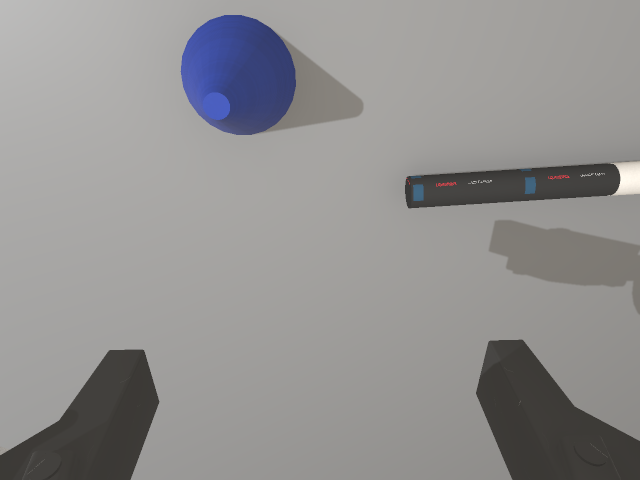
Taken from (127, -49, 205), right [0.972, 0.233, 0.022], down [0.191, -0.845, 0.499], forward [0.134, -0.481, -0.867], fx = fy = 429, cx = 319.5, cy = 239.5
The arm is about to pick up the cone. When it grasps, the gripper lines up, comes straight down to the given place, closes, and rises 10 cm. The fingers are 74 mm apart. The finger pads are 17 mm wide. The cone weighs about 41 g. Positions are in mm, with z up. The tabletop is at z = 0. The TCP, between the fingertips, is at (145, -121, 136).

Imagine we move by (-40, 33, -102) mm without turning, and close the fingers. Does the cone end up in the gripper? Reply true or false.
true

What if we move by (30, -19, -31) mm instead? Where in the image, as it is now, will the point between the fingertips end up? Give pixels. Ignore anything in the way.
(394, 353)

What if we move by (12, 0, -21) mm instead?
(357, 318)

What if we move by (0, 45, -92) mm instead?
(342, 88)

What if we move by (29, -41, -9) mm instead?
(380, 461)
